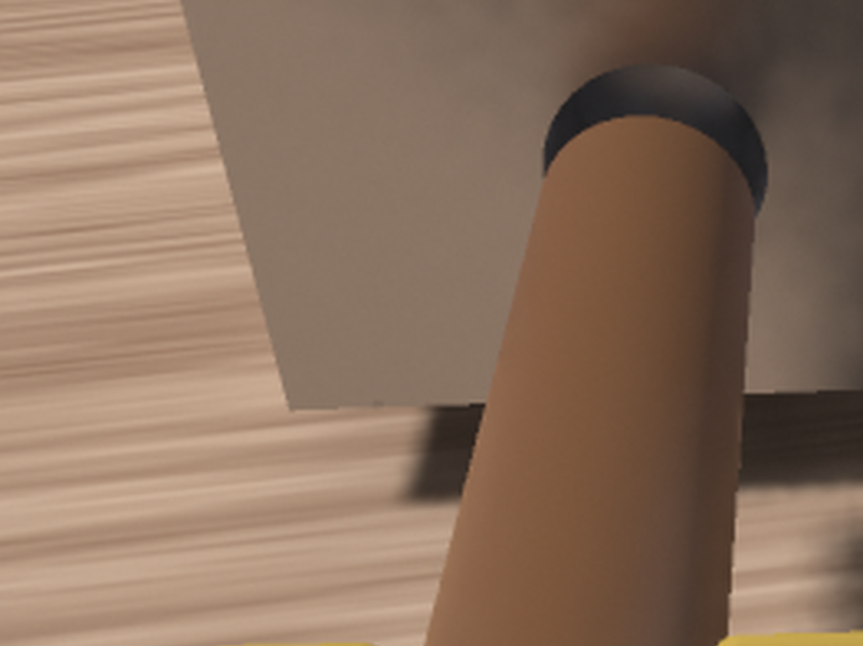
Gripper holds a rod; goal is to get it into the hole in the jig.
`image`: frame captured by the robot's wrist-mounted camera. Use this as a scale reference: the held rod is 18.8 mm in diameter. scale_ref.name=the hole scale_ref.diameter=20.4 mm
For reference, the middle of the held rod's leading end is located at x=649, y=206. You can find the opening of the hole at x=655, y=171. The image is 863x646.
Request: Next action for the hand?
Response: It's lined up and straight, so slide it straight in.
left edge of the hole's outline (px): x=543, y=153
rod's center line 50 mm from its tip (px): x=593, y=554
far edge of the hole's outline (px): x=642, y=269
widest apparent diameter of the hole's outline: 227 px
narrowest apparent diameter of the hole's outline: 204 px
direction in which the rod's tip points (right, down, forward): [0.00, -0.64, 0.77]

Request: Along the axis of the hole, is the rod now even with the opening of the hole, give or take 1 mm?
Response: no
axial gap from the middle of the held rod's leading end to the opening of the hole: 0.0064 m
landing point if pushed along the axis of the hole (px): x=653, y=173
